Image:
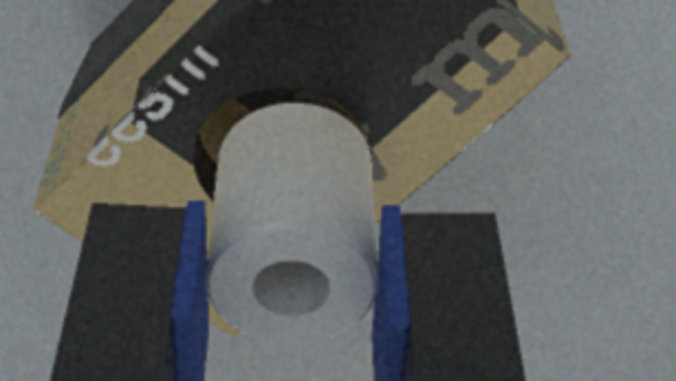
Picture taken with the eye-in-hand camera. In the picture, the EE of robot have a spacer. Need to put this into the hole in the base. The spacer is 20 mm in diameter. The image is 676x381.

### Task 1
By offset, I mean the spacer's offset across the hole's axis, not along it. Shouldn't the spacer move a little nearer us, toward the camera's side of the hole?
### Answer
No
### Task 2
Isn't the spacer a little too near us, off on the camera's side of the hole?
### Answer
Yes
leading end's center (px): (295, 165)
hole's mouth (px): (282, 161)
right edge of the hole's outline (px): (372, 164)
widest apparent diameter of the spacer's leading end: 152 px
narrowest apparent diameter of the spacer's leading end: 118 px
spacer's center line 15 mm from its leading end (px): (292, 239)
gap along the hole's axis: 2.4 mm
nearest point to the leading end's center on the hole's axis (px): (281, 172)
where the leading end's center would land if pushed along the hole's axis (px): (295, 154)
